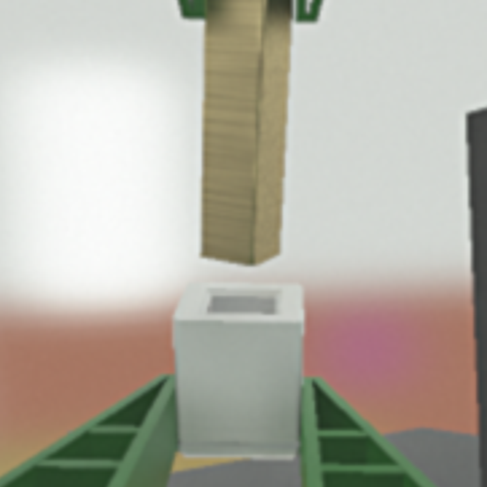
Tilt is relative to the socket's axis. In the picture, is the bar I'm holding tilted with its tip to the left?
Yes
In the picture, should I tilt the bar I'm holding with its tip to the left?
No
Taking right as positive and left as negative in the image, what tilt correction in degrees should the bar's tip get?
2°
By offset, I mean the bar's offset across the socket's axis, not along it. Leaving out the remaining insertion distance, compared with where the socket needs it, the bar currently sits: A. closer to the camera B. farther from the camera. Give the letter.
A
